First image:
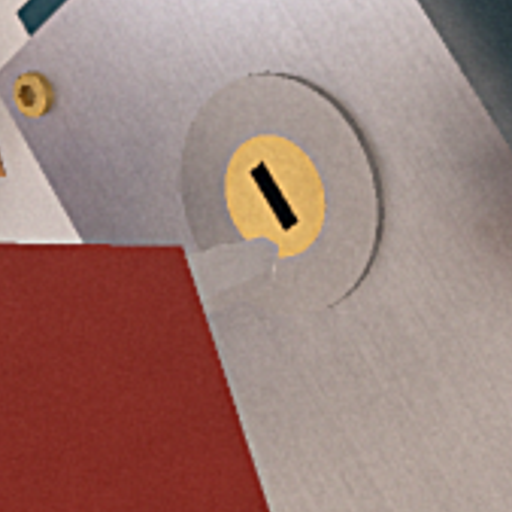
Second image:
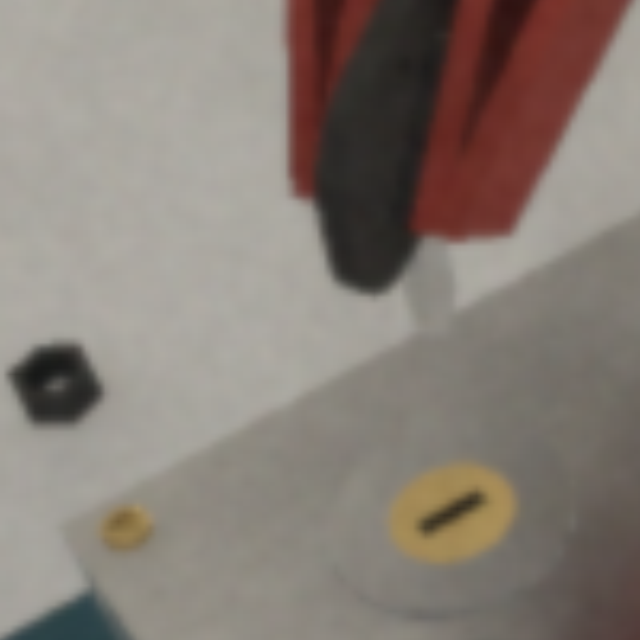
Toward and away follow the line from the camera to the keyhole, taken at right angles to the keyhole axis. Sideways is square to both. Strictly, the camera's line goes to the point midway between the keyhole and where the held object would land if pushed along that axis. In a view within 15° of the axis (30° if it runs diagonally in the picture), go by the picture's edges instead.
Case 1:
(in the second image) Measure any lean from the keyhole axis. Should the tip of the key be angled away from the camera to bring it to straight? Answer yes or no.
no

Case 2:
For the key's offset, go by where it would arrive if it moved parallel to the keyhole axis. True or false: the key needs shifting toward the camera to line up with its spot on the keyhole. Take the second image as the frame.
True

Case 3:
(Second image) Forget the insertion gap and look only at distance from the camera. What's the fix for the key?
Move it toward the camera.

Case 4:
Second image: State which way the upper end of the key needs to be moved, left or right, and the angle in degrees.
Left, 4 degrees

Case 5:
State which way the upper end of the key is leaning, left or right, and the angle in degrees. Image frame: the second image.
Right, 4 degrees

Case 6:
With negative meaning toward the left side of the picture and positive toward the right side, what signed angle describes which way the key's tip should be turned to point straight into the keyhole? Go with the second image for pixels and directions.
+4°

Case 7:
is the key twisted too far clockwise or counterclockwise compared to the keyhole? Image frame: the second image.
counterclockwise

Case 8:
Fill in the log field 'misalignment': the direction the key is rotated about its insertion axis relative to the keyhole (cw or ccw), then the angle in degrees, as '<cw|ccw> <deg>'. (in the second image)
ccw 37

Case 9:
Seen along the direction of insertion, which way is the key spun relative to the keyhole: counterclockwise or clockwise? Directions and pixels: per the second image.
It's spun counterclockwise.

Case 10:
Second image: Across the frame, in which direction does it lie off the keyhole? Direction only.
right

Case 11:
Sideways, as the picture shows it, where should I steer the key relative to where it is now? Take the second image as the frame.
Further left
